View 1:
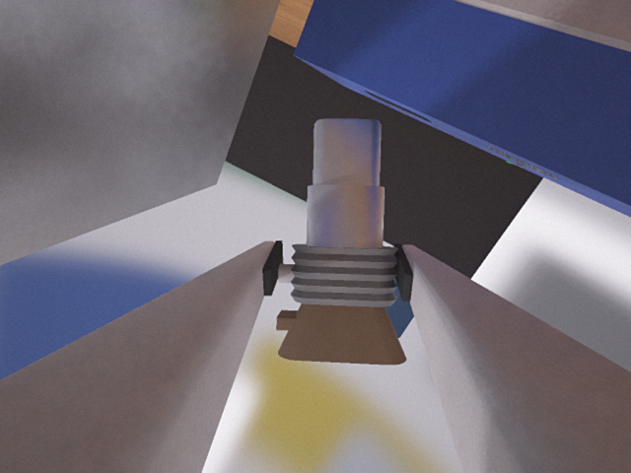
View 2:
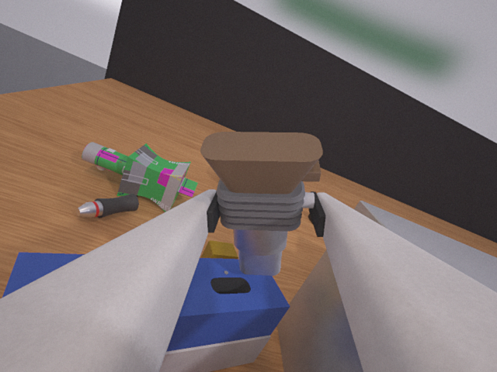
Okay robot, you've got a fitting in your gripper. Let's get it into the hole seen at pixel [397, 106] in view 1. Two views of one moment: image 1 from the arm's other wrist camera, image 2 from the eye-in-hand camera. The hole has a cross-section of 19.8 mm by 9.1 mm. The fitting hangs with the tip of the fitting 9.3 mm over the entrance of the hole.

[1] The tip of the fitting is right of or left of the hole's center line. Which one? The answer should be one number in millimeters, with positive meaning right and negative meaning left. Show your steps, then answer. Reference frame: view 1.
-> Leading end at [347, 123], hole at [397, 106]
Gap along the axis ≈ 9.3 mm
Pushed straight in, it lands at [362, 91]
Its miss has a component of 38.0 px left
Scale that way ≈ 3.73 px/mm
Offset = 38.0 / 3.73 = 10.2 mm
Answer: -10.2

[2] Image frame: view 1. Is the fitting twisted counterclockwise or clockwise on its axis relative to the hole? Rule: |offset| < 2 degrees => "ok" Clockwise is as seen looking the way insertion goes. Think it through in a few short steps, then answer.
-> Across its leading end, its midline runs from [316, 122] to [379, 123]
Matched to the hole, that would run from [320, 126] to [377, 119]
So it's rolled about 26° clockwise
Answer: clockwise

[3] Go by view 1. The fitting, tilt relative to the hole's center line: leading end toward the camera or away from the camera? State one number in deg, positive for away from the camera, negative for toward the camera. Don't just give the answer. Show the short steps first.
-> If it were straight, the fitting would be seen about 92° from end-on
It's seen about 74° from end-on
Its tail end leans 92 - 74 = 18° toward the camera, so its leading end points away from the camera
Answer: 18

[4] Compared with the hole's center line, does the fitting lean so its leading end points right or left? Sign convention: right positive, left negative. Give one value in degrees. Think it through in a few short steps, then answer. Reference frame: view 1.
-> Leading end at [347, 123]
50 mm back along its center line: [342, 296]
If it were straight, that would be at [281, 264]
The difference has a component of 65.7 px right
At about 3.18 px/mm, that's 65.7 / 3.18 = 20.7 mm
Its tail end leans asin(20.7 / 50) = 24° that way, so its leading end points left
Answer: -24

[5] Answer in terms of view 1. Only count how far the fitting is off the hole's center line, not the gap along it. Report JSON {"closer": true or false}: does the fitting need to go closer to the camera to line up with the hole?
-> {"closer": true}

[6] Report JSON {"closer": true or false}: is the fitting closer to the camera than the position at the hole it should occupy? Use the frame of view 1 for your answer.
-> {"closer": false}

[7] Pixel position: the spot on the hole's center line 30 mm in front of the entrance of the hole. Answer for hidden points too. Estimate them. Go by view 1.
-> [346, 207]

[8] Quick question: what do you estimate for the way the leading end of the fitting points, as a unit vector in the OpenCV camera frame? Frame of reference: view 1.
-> [0.02, -1.00, -0.04]

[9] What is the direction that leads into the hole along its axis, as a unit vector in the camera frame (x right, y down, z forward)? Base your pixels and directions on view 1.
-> [0.41, -0.84, -0.35]

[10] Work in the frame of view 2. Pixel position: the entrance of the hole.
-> [231, 285]

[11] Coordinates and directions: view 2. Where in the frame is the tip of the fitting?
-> [259, 267]

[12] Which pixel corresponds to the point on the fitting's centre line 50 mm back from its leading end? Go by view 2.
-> [260, 186]

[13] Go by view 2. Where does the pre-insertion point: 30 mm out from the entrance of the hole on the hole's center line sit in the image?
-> [259, 233]

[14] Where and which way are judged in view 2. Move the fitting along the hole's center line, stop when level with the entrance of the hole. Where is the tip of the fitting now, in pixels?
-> [251, 281]
